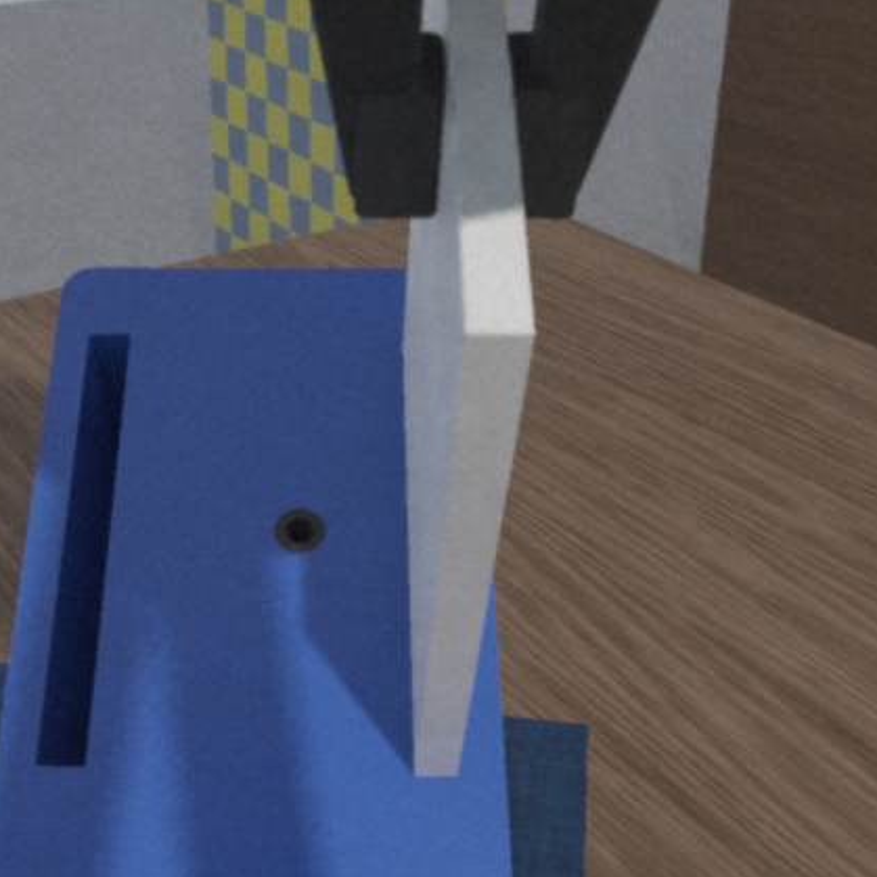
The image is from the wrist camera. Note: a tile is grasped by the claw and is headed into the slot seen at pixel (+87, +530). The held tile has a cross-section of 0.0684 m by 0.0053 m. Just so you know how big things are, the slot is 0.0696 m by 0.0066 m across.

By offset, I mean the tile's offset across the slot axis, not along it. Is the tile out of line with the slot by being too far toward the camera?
Yes
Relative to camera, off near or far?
Near
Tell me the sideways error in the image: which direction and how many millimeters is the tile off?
Right, 48 mm
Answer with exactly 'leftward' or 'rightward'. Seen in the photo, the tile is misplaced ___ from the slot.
rightward
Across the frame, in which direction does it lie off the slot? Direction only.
right
